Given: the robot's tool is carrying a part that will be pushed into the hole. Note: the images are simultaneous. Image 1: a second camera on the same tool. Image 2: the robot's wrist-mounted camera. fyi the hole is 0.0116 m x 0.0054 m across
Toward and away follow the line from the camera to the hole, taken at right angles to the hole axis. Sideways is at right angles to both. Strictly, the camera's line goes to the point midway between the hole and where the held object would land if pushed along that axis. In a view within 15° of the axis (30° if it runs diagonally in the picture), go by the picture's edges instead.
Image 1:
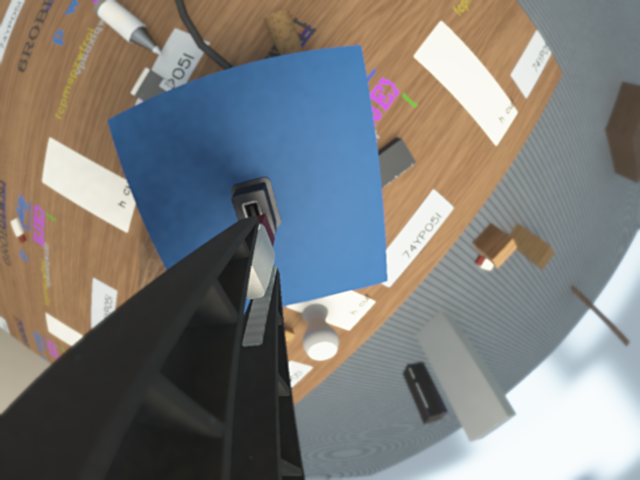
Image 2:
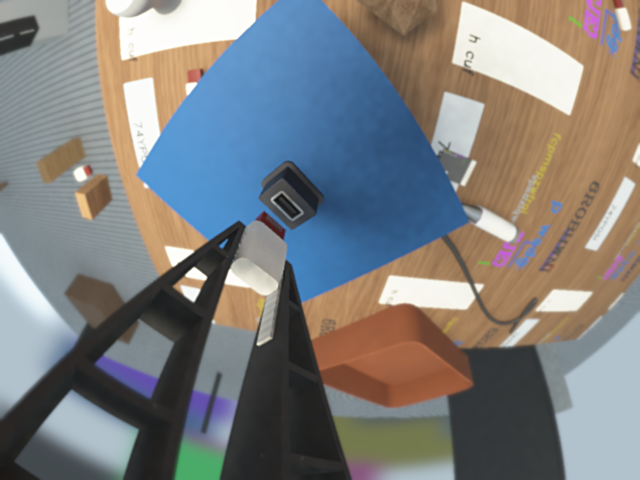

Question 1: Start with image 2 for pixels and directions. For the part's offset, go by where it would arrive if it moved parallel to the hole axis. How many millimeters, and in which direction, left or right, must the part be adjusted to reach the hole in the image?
3.5 mm, right
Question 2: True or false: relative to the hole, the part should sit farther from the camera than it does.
False
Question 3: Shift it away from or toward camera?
Toward
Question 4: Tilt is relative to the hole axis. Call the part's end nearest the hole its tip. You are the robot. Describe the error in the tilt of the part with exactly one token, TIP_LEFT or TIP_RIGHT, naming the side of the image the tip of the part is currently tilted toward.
TIP_LEFT
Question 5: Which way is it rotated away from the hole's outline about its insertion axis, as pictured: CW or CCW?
CCW
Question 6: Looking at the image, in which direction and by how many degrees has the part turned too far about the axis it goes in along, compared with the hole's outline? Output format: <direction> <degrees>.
counterclockwise 3
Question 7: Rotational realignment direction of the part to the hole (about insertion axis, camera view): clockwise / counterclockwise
clockwise
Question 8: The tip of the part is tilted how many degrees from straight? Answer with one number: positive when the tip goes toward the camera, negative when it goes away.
-9°
